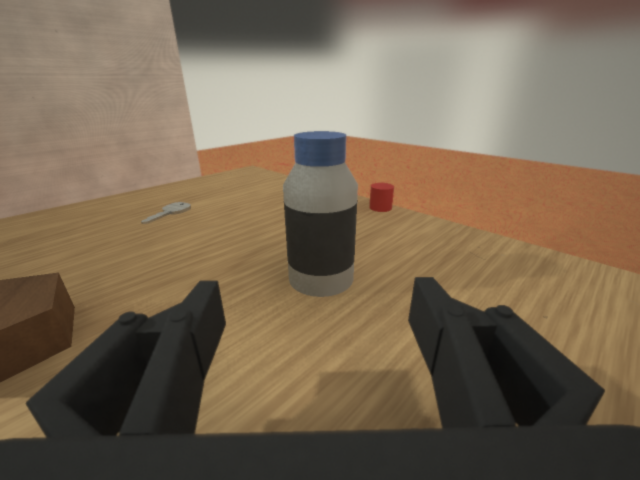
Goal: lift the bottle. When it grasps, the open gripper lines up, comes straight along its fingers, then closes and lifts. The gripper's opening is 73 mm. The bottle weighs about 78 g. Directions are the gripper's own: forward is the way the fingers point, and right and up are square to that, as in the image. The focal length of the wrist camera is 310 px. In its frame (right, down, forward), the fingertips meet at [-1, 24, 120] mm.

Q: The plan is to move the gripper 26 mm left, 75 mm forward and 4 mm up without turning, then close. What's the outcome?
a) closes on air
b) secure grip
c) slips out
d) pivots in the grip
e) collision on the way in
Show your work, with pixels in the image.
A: Open fingertips: [210, 218] and [333, 216]
Their height above the table: 44 mm
Way in: a finger hits the bottle at [335, 245].
Answer: e

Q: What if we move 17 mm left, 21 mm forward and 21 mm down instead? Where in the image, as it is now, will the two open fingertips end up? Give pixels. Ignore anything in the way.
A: [203, 310] and [357, 307]

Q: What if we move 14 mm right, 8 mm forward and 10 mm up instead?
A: [259, 270] and [444, 267]
